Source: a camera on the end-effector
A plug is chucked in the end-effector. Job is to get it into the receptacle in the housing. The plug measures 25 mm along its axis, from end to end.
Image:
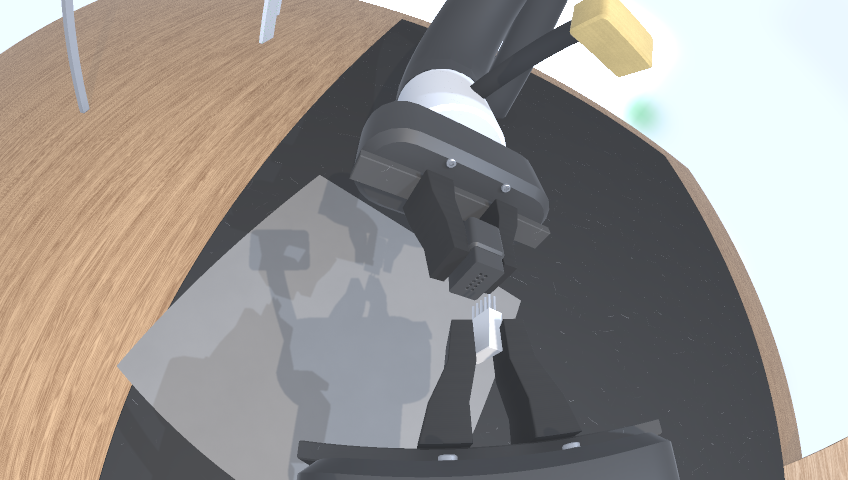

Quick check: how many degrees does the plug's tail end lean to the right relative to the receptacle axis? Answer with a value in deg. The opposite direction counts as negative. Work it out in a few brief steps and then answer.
Tip at (483, 301)
20 mm back along its center line: (483, 345)
If it were straight, that would be at (488, 345)
The difference has a component of 4.8 px to the left
At about 2.72 px/mm, that's 4.8 / 2.72 = 1.8 mm
Its tail end leans asin(1.8 / 20) = 5° that way, so its tip points to the right
=> -5
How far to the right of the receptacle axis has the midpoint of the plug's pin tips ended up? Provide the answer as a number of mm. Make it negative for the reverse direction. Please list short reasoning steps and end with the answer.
Tip at (483, 301), receptacle at (476, 282)
Gap along the axis ≈ 10.1 mm
Pushed straight in, it lands at (481, 282)
Its miss has a component of 5.1 px to the right
Scale that way ≈ 2.37 px/mm
Offset = 5.1 / 2.37 = 2.2 mm
=> 2.2
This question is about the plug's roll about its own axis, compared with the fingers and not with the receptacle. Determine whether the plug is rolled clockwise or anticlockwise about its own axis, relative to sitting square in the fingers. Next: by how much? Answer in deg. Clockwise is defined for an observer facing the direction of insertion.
clockwise, 29°
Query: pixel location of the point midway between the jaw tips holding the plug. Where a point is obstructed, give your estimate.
(482, 334)
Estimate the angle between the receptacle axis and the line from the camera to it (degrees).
51°
